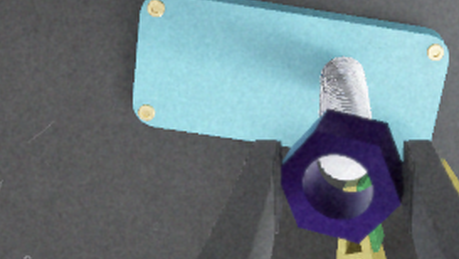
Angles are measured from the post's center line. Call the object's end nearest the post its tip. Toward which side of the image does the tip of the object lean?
Right

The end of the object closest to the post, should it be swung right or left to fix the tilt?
It should be swung left.

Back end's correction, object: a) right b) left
a

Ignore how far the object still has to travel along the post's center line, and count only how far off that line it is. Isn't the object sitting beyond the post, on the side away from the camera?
No

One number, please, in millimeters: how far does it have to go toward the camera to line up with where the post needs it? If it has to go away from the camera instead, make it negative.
-5.3 mm

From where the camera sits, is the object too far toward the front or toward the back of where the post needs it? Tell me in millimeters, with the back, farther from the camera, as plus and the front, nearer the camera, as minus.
-5.3 mm
